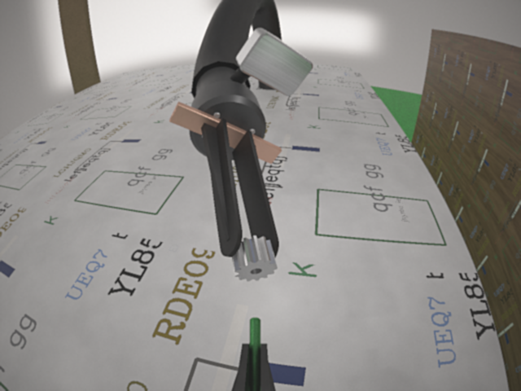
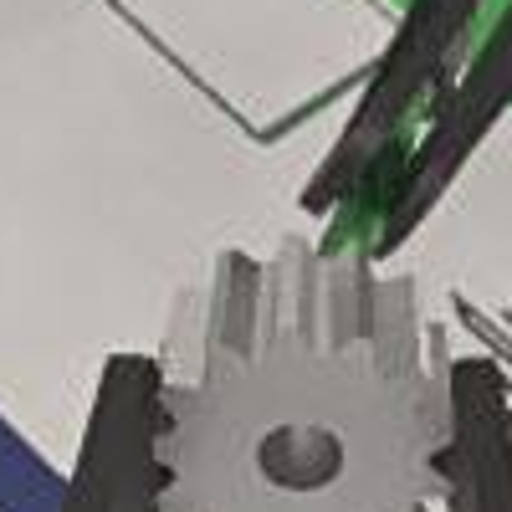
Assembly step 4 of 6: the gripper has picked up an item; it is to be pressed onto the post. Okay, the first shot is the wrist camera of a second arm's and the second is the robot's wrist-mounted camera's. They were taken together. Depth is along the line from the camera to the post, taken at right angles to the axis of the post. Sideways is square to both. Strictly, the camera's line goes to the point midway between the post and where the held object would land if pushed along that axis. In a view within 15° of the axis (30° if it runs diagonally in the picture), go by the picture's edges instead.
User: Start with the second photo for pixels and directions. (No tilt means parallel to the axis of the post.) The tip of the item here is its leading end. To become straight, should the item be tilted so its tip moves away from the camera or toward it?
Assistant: It should be tilted so its tip moves away from the camera.

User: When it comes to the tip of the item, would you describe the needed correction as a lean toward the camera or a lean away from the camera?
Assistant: Away

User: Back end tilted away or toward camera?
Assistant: away

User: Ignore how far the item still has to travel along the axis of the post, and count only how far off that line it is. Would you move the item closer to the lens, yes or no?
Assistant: No

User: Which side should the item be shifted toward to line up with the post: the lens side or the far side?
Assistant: the far side

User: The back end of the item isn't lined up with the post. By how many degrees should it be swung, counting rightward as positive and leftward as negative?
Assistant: -10°
